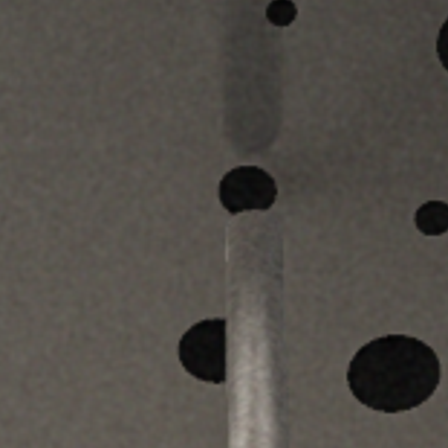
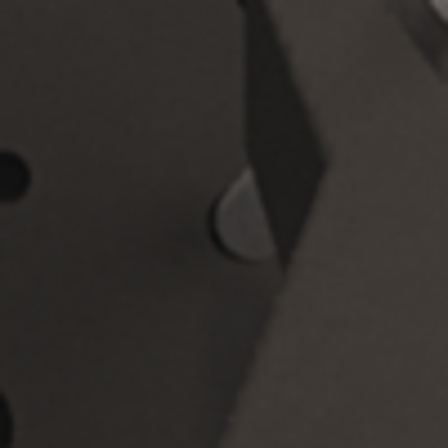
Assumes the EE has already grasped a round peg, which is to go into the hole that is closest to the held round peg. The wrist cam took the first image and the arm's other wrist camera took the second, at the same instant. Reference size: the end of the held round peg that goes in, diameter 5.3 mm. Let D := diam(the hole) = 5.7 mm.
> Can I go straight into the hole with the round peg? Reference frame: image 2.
Not yet. Tilt the round peg's rear end 18° toward the bottom of the picture, pivoting on its leading end. Shift the round peg 1.0 mm toward the bottom of the picture. Then slide it straight in.
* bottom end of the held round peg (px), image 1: x=254, y=229
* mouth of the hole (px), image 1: x=247, y=191
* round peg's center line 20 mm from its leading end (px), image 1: x=258, y=401
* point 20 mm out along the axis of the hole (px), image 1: x=251, y=302
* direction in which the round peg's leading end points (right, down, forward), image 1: [-0.02, -0.78, 0.63]
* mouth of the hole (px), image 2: x=245, y=224
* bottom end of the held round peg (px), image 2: x=252, y=221
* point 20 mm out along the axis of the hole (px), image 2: x=303, y=267
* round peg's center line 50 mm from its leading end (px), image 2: x=432, y=41
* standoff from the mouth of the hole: 5.6 mm
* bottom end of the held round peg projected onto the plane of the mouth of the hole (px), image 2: x=238, y=211
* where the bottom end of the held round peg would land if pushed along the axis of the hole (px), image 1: x=252, y=200
